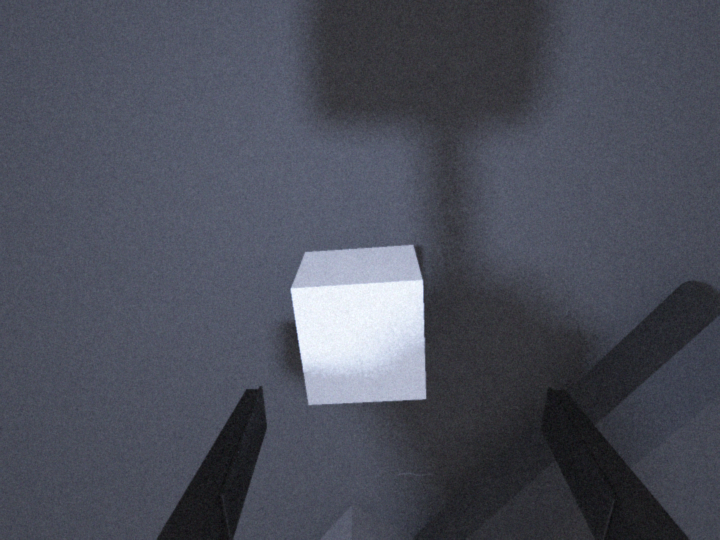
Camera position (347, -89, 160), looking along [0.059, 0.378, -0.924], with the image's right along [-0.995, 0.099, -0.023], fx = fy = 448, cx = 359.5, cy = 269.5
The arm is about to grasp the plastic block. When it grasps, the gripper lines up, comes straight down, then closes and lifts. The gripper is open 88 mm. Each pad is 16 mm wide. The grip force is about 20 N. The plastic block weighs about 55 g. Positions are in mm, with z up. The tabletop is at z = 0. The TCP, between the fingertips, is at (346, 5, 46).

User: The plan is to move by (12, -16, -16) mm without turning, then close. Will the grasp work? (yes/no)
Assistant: yes

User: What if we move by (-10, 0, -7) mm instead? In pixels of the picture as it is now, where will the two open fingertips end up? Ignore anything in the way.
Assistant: (298, 391) and (567, 393)

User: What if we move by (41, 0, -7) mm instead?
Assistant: (152, 400) and (412, 401)

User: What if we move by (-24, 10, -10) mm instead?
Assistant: (345, 406) and (603, 408)

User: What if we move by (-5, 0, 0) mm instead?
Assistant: (281, 405) and (560, 406)

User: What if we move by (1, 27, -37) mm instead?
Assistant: (293, 399) and (506, 400)

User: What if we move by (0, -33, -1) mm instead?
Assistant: (245, 315) and (549, 315)

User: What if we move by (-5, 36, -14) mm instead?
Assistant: (303, 459) and (539, 461)
